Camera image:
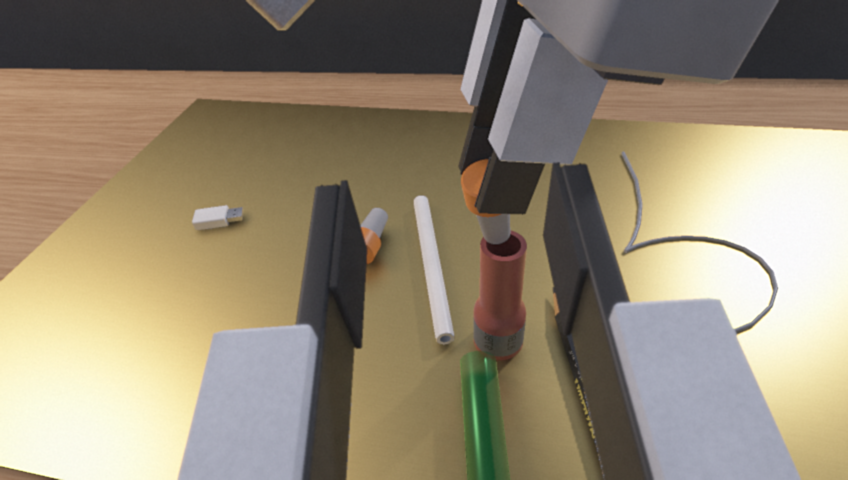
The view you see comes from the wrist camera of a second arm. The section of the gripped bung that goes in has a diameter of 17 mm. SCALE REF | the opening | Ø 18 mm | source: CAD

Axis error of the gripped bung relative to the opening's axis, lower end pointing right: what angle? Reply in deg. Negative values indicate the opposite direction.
7
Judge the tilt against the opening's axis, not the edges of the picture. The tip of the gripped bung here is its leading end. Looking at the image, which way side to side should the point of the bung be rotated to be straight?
Left
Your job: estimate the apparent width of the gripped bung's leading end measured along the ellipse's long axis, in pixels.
27 px
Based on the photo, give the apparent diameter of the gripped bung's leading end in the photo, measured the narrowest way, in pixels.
21 px
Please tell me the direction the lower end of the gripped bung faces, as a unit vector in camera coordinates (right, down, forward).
[0.22, 0.59, 0.78]
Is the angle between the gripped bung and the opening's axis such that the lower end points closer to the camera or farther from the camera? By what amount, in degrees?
farther, 11°
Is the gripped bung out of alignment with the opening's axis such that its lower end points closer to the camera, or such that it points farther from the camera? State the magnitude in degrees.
farther, 11°
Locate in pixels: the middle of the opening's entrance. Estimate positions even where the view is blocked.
(503, 244)
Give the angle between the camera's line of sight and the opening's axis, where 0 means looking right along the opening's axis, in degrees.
47°
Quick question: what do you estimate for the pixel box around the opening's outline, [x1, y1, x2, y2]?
[485, 232, 521, 256]
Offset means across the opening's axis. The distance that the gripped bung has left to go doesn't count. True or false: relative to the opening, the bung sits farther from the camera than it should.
True
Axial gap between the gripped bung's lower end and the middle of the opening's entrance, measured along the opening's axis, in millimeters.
3.6 mm
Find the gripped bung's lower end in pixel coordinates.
(496, 232)
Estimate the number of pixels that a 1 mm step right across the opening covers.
2.0
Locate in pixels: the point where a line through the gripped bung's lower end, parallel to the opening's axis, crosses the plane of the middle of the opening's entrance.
(496, 238)
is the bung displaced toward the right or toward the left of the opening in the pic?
toward the left
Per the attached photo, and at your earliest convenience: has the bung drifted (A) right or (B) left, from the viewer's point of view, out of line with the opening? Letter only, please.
B
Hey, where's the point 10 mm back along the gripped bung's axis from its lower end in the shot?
(494, 221)
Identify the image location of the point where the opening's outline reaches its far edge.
(503, 232)
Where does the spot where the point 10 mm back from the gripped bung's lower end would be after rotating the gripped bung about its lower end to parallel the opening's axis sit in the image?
(497, 218)
